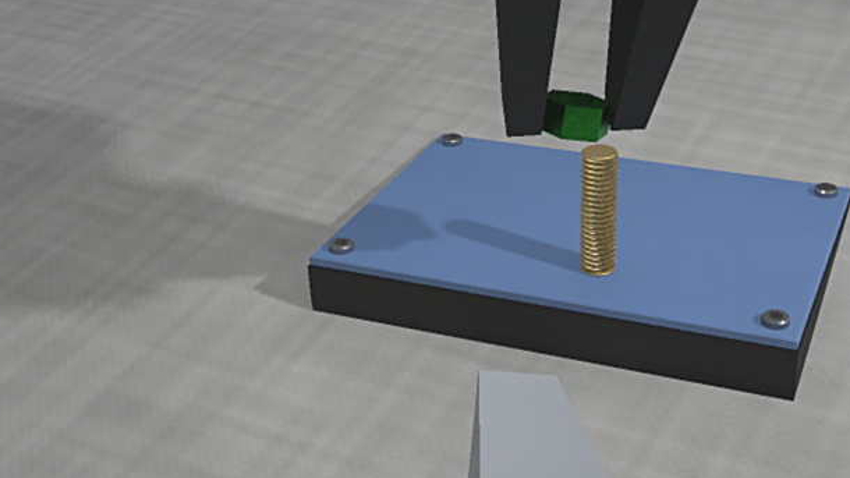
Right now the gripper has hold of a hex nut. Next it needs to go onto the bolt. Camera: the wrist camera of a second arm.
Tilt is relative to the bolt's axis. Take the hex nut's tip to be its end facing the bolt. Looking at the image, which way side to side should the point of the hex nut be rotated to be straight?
Right
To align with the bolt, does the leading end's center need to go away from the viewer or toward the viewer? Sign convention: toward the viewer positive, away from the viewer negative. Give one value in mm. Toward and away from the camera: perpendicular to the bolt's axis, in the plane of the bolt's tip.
-13
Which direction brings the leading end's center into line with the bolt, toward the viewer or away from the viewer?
Away
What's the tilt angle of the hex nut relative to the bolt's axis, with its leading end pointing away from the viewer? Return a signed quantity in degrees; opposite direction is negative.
-8
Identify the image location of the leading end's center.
(571,132)
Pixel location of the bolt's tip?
(599,151)
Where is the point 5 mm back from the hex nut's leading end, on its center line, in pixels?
(575,108)
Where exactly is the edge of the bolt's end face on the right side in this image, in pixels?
(617,151)
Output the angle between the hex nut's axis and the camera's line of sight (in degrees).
76 degrees
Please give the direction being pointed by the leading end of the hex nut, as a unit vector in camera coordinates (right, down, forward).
[-0.14, 0.93, 0.35]
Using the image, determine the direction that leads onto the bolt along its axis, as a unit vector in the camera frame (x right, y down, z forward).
[0.02, 0.88, 0.47]
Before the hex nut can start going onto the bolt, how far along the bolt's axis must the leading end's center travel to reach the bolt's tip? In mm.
10 mm
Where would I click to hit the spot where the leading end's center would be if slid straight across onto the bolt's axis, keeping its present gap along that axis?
(600,108)
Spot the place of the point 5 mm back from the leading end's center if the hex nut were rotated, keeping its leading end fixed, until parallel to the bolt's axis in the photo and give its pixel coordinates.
(571,108)
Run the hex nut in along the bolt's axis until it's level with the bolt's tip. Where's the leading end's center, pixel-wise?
(571,176)
